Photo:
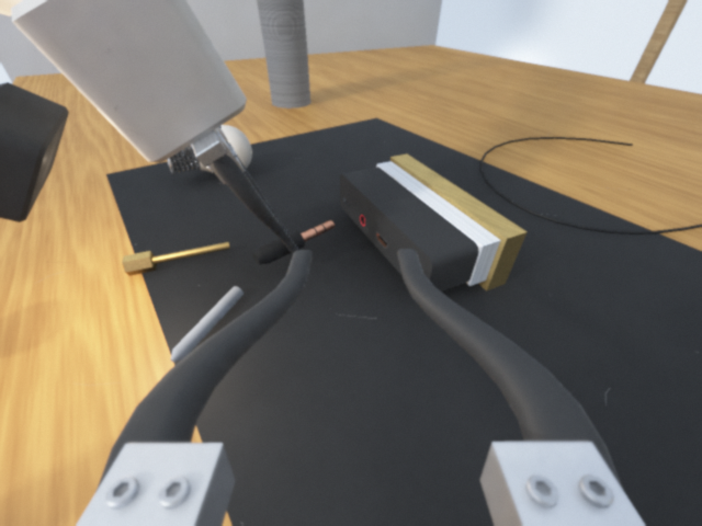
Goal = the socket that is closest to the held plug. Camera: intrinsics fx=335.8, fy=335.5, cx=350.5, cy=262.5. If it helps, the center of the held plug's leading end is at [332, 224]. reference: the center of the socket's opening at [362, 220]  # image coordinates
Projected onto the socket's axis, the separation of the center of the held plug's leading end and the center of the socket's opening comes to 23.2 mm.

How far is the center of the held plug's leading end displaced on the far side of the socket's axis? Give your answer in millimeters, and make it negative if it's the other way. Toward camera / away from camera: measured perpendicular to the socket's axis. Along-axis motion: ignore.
3.7

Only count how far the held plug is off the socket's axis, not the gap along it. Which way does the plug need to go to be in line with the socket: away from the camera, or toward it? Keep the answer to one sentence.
It needs to go toward the camera.

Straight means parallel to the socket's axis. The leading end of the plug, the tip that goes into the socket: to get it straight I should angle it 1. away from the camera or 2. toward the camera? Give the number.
2

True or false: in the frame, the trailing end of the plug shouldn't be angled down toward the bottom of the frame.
True

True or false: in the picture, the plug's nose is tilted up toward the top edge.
True

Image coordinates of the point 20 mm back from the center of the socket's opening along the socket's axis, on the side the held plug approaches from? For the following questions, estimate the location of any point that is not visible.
[339, 226]

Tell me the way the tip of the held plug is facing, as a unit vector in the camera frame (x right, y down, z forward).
[0.75, -0.42, 0.52]

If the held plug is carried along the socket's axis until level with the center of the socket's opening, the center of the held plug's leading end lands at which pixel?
[360, 217]

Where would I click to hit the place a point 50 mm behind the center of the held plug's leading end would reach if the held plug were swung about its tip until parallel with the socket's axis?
[267, 240]
